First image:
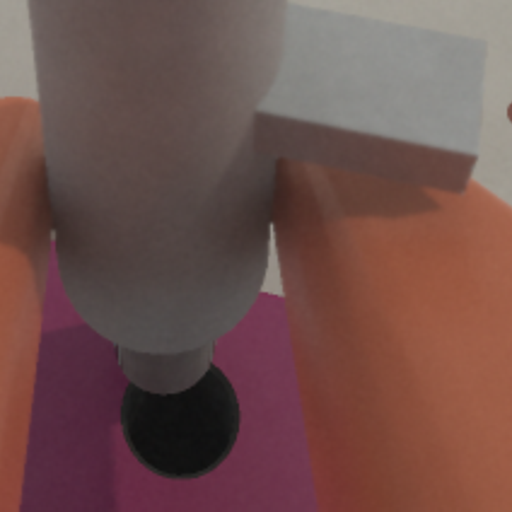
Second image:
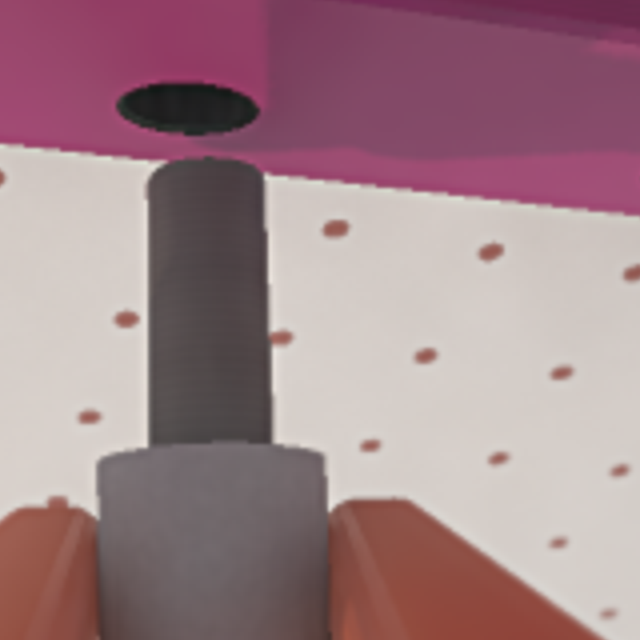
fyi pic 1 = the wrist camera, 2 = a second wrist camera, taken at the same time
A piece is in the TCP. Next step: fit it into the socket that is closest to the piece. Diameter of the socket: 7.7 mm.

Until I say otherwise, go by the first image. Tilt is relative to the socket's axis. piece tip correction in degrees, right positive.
-3

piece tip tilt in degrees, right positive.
3

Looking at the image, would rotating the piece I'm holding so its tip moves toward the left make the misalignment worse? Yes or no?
No

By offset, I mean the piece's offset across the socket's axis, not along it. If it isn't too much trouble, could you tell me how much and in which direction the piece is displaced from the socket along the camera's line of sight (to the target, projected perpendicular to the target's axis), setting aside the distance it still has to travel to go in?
3.7 mm away from the camera

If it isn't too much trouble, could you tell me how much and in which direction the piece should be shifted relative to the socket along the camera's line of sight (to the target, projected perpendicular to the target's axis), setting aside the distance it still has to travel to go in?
3.7 mm toward the camera

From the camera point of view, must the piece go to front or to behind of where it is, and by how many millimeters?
To front, 3.7 mm

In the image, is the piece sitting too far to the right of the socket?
No

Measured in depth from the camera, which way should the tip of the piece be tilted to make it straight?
Toward the camera

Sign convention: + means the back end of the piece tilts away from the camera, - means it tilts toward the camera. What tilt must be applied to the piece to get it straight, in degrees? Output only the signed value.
+2
